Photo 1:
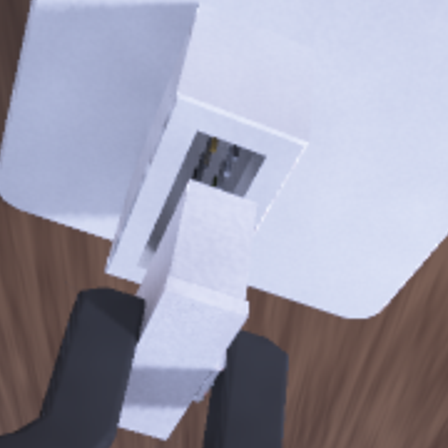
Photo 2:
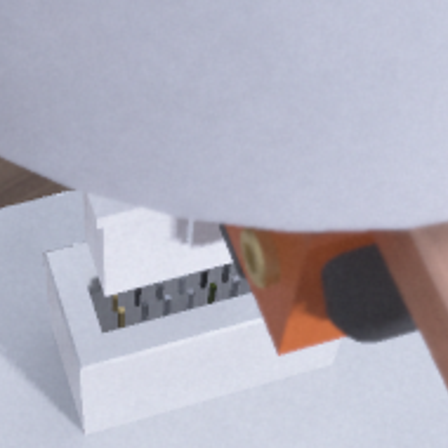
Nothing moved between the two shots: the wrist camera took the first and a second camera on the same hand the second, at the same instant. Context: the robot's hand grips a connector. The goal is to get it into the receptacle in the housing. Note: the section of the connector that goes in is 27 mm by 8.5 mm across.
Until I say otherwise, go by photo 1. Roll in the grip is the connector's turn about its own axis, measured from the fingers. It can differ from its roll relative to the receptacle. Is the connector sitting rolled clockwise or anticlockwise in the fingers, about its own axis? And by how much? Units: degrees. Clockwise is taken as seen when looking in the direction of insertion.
0 degrees

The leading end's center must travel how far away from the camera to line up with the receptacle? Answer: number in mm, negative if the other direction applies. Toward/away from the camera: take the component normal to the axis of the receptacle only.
0.2

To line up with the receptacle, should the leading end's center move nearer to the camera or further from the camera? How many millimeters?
Further, 0.2 mm

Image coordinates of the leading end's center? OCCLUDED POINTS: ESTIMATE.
(187, 259)

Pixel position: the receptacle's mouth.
(196, 215)

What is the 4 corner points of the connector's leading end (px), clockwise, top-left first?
(190, 177), (257, 201), (186, 326), (129, 308)

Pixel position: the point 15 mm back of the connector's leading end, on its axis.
(169, 353)

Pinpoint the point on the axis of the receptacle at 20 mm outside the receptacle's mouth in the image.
(173, 331)

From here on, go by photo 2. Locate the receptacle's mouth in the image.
(198, 272)

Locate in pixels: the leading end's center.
(204, 237)

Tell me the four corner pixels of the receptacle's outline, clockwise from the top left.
(81, 269), (289, 214), (316, 275), (102, 333)

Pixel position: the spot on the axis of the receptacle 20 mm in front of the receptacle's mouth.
(209, 183)

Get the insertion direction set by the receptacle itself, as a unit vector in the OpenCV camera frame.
[0.00, 0.50, 0.87]

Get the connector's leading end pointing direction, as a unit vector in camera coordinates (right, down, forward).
[0.00, 0.50, 0.87]

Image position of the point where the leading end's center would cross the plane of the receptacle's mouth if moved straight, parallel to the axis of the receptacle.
(200, 271)

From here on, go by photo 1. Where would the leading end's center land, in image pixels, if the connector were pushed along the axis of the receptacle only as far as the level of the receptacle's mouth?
(196, 214)
